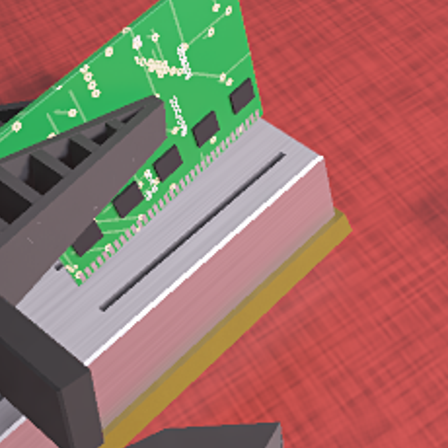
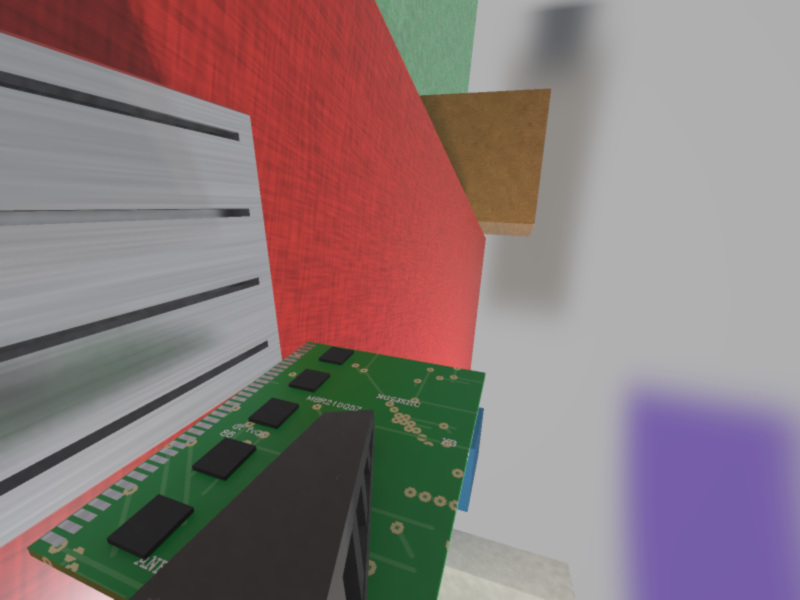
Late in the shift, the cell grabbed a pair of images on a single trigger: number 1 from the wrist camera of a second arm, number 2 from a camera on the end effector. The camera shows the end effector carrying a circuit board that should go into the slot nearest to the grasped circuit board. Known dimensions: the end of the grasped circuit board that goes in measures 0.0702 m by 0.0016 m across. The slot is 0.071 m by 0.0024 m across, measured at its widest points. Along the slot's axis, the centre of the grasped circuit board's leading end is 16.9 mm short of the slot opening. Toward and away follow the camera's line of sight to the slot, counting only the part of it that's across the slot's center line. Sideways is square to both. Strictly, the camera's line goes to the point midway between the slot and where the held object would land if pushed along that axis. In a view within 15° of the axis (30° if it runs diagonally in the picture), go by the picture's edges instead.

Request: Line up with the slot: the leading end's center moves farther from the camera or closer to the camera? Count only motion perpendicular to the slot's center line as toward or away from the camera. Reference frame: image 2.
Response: Farther
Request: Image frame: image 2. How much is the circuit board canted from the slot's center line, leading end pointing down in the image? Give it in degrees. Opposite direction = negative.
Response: -4.1
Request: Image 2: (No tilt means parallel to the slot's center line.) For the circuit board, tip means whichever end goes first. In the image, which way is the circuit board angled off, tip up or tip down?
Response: Tip up
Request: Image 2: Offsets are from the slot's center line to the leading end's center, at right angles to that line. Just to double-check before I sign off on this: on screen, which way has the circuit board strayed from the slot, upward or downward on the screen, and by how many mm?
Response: Downward, 1.1 mm
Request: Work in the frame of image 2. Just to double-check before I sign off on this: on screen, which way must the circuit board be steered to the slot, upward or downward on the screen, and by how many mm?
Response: Upward, 1.1 mm
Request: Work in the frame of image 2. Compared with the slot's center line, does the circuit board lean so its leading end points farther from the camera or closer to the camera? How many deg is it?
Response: Closer, 2.3°
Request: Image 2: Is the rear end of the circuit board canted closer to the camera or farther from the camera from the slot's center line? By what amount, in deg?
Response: Farther, 2.3°
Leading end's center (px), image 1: x=174, y=194
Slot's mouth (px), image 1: x=196, y=227
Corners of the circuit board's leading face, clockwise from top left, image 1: x=79, y=279, x=256, y=115, x=260, y=117, x=83, y=283
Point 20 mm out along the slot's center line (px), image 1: x=177, y=182
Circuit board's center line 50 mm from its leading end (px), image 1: x=119, y=59
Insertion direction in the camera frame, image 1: [0.11, 0.55, 0.83]
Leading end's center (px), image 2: x=222, y=406
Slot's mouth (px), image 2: x=174, y=394
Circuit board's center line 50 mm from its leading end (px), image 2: x=437, y=463
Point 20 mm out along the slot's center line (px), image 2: x=239, y=404
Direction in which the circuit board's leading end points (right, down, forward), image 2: [-0.95, -0.12, 0.30]
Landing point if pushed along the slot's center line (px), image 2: x=167, y=397
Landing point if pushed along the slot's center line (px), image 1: x=191, y=231
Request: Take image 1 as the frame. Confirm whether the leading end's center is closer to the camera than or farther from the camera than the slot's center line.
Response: Closer
